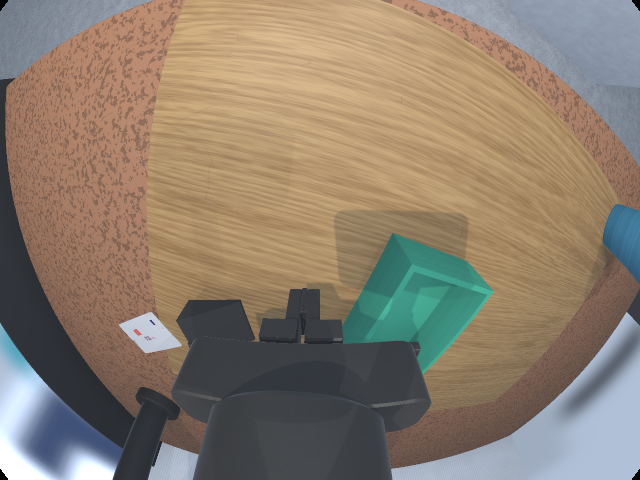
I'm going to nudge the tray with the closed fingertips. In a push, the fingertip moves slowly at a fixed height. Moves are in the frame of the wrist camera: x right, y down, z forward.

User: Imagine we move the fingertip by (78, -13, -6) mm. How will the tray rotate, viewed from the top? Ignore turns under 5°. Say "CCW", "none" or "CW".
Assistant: CW

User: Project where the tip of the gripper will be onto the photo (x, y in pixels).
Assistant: (426, 279)
